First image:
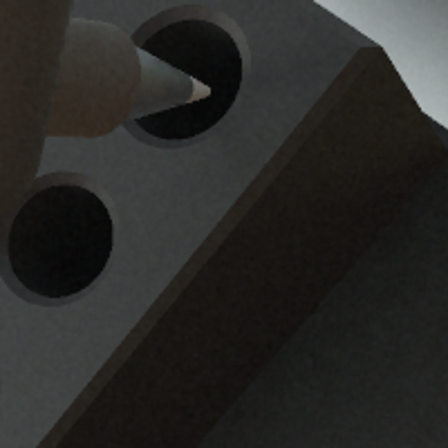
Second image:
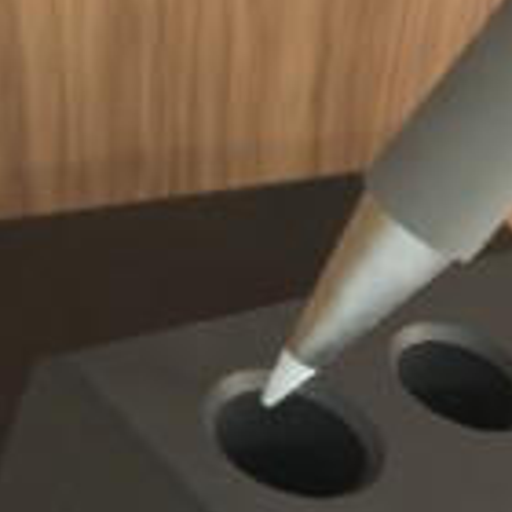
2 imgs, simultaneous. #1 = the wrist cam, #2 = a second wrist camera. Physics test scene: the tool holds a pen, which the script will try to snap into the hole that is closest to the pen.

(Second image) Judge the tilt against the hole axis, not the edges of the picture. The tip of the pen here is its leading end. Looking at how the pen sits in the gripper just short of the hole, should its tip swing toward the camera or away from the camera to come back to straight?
Its tip should swing 10.9° away from the camera.

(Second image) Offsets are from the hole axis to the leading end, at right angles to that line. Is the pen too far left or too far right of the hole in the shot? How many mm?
Left, 2.8 mm

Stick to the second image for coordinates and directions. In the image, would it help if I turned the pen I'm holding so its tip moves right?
Yes

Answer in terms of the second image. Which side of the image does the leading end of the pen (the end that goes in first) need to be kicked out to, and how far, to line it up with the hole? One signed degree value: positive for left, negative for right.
-12.9°

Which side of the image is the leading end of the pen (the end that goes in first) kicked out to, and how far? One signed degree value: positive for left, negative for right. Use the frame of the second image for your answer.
12.9°

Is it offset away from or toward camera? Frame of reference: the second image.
Away
